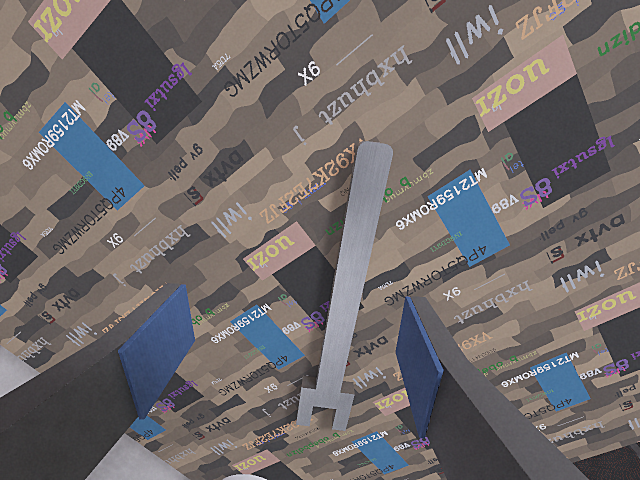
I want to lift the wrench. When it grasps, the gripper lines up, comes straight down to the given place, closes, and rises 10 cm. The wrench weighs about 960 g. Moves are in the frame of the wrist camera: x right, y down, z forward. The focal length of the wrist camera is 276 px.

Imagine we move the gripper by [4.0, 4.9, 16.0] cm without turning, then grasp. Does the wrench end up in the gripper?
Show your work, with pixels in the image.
Open fingertips: [314, 319] and [393, 324]
Their height above the table: 0.7 cm
Way in: clear.
The fingers overlap it by 0.8 cm from their tips.
Width at the pads: 2.6 cm
Once gripped, the pads press on it head-on.
Weight: about 960 g
Center of mass: [339, 325], 0.5 cm horizontally from the middle of where it's gripped
The pads can hold that.
Answer: Yes
